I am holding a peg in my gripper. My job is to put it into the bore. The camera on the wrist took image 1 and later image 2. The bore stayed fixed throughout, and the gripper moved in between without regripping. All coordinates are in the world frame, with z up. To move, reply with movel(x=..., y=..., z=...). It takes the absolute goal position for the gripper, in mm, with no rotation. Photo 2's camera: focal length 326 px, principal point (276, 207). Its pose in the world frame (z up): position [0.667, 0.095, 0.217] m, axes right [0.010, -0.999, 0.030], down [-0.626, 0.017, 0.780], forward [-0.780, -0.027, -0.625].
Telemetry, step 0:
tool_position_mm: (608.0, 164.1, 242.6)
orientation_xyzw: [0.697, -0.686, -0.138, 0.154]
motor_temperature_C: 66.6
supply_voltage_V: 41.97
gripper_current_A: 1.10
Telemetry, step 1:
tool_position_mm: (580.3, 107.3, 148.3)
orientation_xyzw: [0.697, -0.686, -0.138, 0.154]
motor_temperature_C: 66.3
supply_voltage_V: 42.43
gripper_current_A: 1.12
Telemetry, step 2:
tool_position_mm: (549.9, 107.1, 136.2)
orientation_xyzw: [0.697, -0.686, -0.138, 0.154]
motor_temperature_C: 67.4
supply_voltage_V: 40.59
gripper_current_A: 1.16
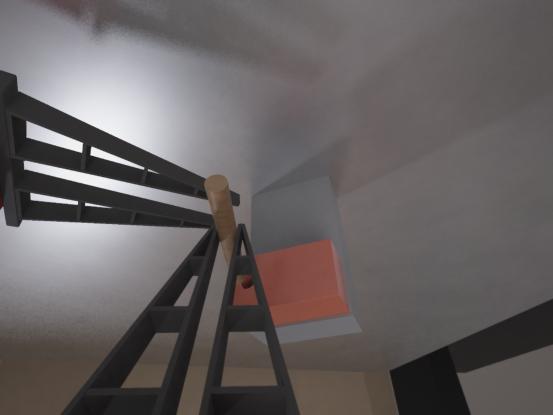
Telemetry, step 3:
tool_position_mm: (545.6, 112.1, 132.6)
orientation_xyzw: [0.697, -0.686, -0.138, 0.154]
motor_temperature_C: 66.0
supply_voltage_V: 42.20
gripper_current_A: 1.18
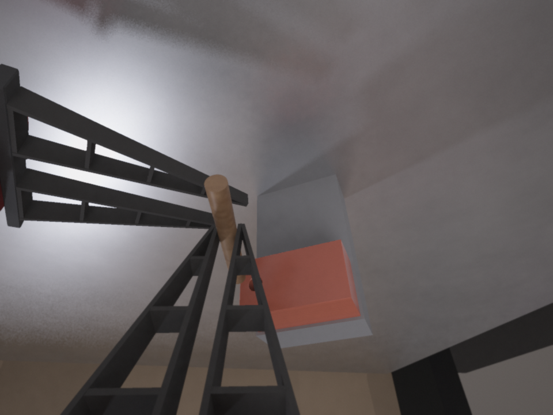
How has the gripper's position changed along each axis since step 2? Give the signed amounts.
(-4.3, 5.0, -3.6)

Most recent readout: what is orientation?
[0.697, -0.686, -0.138, 0.154]
